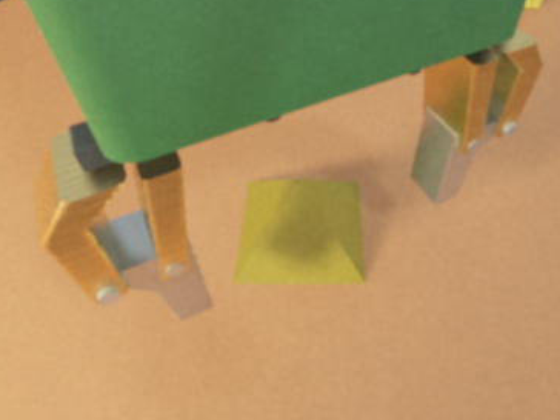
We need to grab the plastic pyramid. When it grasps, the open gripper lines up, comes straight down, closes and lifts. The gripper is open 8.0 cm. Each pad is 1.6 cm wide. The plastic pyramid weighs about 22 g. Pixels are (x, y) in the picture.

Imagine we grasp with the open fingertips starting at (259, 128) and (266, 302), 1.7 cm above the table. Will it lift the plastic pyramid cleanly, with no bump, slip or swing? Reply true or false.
false
